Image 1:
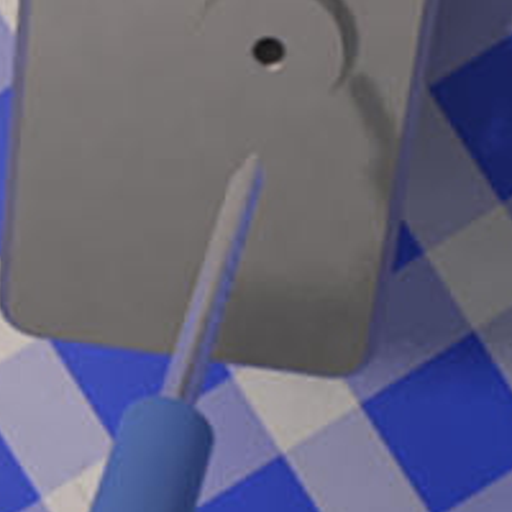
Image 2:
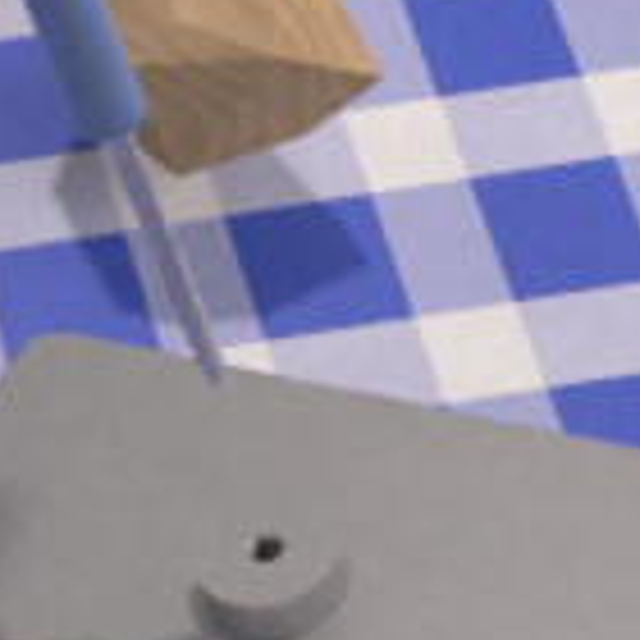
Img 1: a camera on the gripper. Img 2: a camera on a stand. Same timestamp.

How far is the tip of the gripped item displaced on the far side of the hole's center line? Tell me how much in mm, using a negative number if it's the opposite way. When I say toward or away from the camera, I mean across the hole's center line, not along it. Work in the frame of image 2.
-0.8
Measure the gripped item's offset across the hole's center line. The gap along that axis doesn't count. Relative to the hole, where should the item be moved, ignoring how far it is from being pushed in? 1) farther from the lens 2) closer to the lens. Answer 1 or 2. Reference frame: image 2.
1
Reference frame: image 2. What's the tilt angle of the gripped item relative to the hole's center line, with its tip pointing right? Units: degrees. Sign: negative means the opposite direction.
2.4
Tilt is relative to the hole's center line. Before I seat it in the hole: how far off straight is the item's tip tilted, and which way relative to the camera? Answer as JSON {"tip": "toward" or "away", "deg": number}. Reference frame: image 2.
{"tip": "toward", "deg": 10.8}
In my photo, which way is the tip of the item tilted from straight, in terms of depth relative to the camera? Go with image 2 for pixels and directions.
Toward the camera
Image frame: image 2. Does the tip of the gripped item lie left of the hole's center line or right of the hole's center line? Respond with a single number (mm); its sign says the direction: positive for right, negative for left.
1.2
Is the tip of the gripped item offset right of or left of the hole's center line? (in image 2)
right
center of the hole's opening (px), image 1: (268, 53)
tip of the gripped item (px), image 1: (256, 154)
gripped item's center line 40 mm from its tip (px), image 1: (154, 473)
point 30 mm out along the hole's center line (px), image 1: (253, 192)
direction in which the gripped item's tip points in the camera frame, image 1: [0.21, -0.48, 0.85]
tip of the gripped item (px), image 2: (223, 392)
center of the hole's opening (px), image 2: (266, 548)
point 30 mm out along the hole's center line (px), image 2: (200, 361)
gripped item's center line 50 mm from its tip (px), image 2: (64, 4)
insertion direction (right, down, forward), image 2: [0.33, 0.70, 0.64]
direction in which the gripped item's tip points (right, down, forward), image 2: [0.38, 0.79, 0.48]
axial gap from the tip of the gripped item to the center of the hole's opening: 25.4 mm
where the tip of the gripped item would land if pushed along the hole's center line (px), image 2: (278, 549)
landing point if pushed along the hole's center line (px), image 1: (269, 41)
